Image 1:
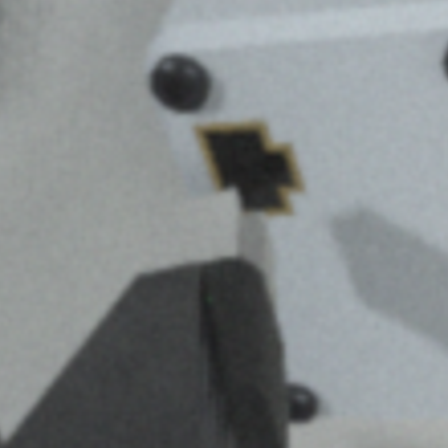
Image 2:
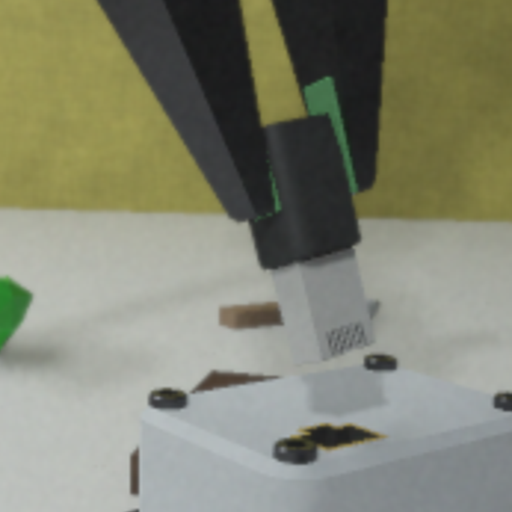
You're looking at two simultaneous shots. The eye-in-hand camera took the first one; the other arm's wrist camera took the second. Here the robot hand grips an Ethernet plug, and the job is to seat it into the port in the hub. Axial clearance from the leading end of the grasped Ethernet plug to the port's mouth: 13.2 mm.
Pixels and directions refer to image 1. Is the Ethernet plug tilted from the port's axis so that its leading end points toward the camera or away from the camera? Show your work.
Leading end at (219, 240)
10 mm back along its center line: (218, 292)
If it were straight, that would be at (193, 305)
The difference has a component of 17.9 px toward the camera
At about 6.38 px/mm, that's 17.9 / 6.38 = 2.8 mm
Its rear end leans asin(2.8 / 10) = 16° that way, so its leading end points away from the camera
So: away
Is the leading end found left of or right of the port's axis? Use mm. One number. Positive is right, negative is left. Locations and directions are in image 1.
0.2
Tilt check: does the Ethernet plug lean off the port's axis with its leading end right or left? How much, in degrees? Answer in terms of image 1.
left, 11°
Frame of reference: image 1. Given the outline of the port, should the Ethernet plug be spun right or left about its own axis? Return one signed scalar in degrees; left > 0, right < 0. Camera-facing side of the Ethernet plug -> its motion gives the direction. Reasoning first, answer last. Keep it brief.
Across its leading end, its midline runs from (180, 249) to (258, 231)
Matched to the port, that would run from (180, 249) to (258, 231)
So it's rolled about 0°
So: 0
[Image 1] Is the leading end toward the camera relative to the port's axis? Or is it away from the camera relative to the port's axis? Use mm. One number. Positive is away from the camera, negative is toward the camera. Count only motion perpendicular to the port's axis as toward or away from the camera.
-1.8
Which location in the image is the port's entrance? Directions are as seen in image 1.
(244, 171)
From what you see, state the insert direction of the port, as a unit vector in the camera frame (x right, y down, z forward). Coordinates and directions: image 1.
[0.28, -0.77, 0.58]
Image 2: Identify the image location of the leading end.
(335, 354)
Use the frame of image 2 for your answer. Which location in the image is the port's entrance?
(339, 436)
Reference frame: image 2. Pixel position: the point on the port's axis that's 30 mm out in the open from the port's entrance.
(356, 243)
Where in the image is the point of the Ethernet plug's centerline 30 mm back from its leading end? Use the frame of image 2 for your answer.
(287, 155)
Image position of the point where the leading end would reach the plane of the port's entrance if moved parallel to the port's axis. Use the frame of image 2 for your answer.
(328, 436)
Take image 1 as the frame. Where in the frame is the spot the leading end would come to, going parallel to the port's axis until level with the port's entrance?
(250, 160)
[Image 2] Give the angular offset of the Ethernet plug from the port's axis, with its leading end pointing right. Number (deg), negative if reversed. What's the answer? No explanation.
19
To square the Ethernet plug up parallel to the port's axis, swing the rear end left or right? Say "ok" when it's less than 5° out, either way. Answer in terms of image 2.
right
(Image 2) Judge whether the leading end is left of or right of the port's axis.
left
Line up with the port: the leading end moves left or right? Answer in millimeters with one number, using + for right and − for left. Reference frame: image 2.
1.8
